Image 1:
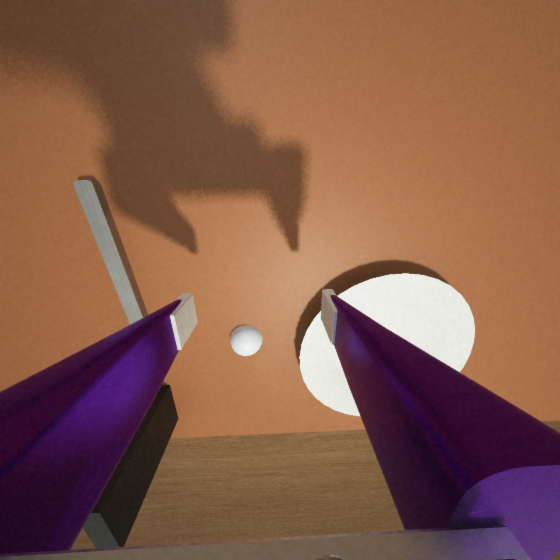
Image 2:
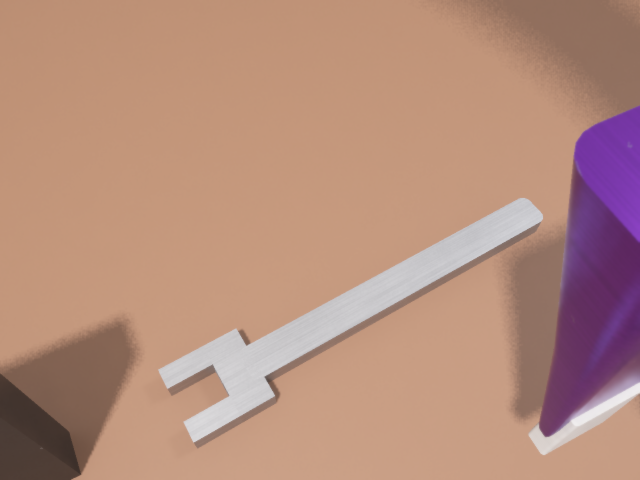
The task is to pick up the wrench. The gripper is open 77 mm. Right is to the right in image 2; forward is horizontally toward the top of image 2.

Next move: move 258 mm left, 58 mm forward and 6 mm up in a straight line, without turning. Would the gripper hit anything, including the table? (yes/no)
yes
